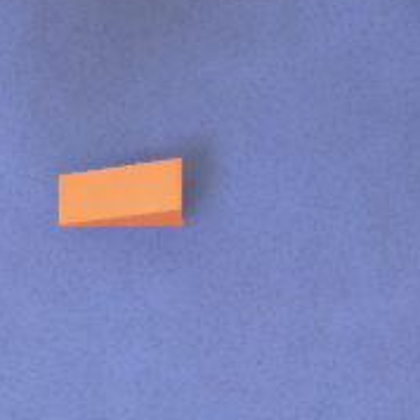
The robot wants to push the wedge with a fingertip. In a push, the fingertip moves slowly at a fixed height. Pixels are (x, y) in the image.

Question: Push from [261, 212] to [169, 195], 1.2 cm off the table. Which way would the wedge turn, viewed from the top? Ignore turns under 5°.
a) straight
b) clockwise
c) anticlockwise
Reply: a
